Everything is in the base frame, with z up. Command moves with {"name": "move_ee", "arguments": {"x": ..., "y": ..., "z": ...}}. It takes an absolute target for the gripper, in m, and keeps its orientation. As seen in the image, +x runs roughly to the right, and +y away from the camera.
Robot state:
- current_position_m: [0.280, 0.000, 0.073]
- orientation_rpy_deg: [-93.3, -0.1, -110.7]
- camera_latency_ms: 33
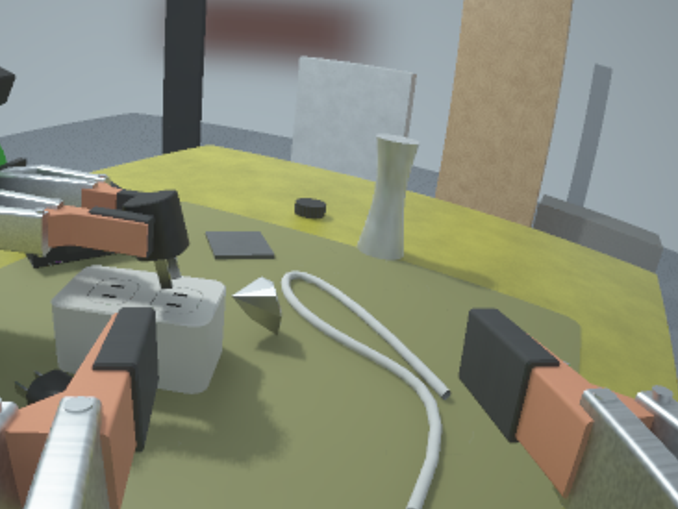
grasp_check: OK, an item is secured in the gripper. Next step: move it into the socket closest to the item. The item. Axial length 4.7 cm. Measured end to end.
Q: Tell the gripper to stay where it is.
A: {"name": "move_ee", "arguments": {"x": 0.280, "y": 0.000, "z": 0.073}}
